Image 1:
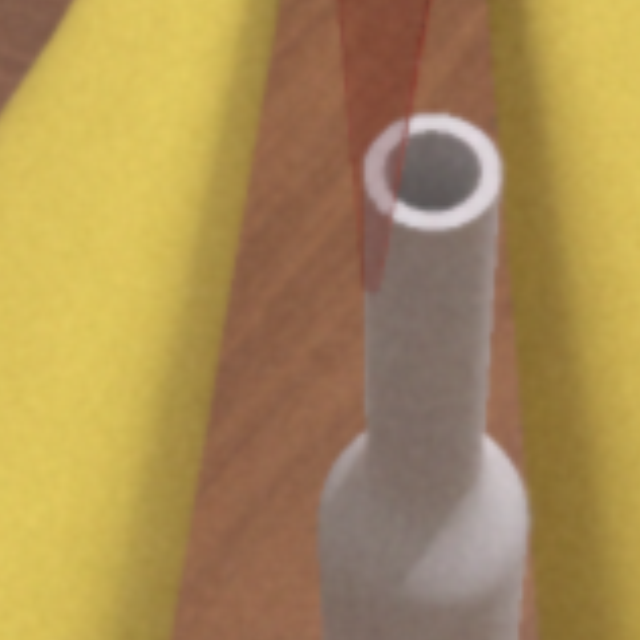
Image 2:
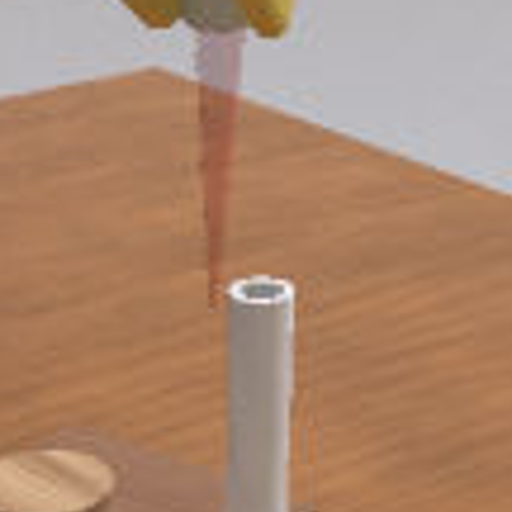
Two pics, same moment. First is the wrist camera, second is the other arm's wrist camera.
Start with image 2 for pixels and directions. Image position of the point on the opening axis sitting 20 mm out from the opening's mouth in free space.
[264, 178]
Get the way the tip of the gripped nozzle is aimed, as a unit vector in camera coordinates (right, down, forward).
[0.05, 0.83, 0.55]
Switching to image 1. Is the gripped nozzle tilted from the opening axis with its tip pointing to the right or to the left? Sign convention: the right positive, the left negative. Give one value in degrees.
-1
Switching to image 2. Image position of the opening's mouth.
[261, 290]
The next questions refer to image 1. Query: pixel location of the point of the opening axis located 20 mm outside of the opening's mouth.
[436, 21]
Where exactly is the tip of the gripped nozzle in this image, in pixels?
[371, 284]
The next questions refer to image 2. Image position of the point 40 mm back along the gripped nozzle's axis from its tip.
[219, 66]
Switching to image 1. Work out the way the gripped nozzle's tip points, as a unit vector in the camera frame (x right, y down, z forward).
[-0.05, 0.67, 0.74]
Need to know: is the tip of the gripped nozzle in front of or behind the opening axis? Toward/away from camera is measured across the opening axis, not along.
in front
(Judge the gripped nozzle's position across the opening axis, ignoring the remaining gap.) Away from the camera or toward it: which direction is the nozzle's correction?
Away from the camera.
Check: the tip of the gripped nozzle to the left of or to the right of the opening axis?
left
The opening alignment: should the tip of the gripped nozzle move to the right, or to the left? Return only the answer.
right
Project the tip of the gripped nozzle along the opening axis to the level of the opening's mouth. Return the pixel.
[371, 296]
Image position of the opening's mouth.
[432, 170]
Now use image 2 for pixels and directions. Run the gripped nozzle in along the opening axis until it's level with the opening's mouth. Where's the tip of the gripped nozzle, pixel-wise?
[213, 312]
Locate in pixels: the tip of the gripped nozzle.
[213, 303]
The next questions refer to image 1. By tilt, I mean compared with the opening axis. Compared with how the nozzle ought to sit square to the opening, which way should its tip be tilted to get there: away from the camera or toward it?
Toward it
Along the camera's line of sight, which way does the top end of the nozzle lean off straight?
Toward the camera
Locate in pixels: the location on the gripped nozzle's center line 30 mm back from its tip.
[381, 64]
